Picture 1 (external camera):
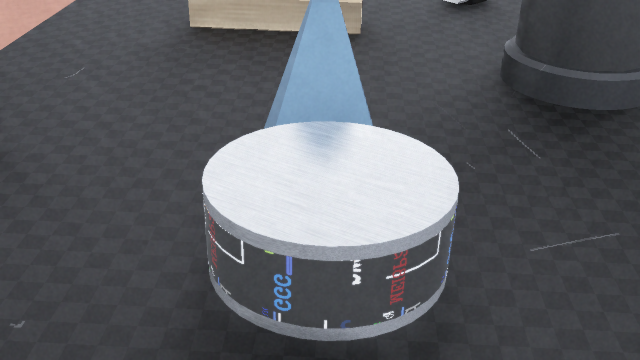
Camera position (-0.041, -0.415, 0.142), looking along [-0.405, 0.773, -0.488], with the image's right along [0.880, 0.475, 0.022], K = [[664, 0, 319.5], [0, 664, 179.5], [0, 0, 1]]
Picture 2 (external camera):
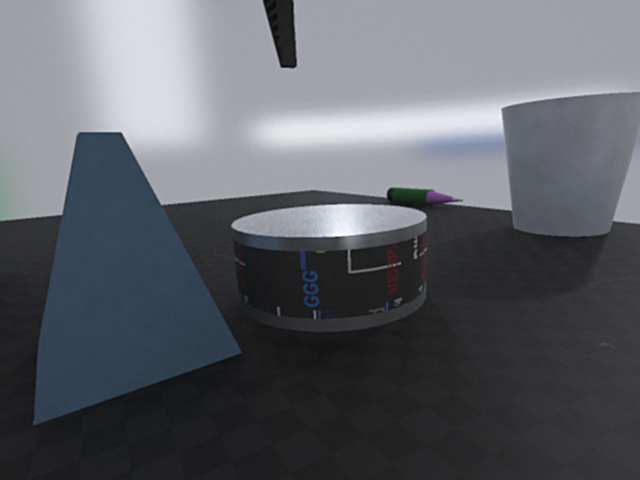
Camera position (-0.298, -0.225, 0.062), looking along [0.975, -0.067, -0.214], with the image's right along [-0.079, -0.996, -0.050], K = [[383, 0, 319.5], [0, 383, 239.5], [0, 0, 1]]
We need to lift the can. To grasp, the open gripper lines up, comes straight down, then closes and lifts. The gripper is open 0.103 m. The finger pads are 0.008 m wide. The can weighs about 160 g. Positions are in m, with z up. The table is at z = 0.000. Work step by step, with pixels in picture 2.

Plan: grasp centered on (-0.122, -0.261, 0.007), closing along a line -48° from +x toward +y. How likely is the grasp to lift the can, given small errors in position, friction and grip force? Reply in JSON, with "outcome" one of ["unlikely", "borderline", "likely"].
Open fingertips: (292, 300) and (424, 247)
Their height above the table: 0.007 m
Way in: a finger hits the can at (293, 233).
Answer: {"outcome": "unlikely"}
